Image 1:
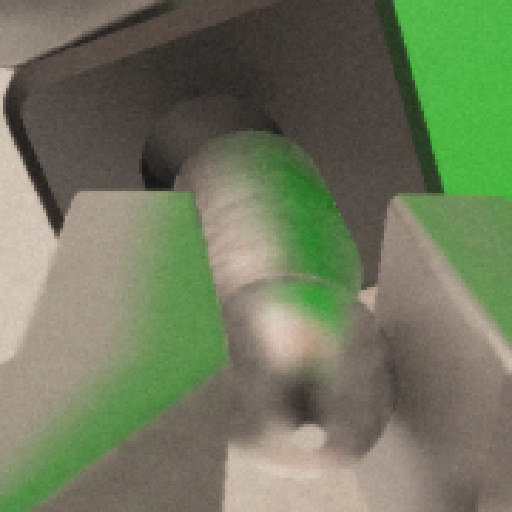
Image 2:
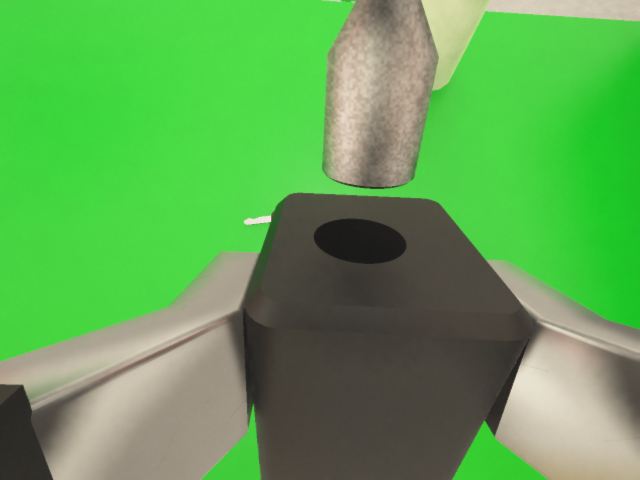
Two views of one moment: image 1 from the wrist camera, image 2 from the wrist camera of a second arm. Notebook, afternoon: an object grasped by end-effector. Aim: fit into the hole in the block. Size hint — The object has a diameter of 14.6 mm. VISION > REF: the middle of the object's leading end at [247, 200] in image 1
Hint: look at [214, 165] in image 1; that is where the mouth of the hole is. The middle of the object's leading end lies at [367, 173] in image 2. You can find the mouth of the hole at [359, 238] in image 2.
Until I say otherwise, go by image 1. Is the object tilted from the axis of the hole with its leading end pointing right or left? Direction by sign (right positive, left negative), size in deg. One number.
1

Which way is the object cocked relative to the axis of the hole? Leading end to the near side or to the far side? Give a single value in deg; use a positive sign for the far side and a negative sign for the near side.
0

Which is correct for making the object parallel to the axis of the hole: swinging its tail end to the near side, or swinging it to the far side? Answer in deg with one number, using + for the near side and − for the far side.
0

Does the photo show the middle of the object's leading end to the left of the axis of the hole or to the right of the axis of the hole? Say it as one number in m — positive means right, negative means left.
0.0022

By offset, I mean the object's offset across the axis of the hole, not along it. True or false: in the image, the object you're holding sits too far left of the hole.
False
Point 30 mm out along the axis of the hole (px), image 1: [250, 307]
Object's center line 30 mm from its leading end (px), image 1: [295, 384]
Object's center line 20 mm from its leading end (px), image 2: [385, 21]
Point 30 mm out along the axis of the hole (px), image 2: [386, 26]
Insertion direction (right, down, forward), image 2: [-0.03, 0.86, 0.50]
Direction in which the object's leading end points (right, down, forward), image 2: [-0.02, 0.85, 0.52]
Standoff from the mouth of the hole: 0.0108 m
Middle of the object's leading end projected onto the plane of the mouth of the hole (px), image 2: [359, 232]
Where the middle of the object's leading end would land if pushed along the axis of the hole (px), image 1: [234, 160]
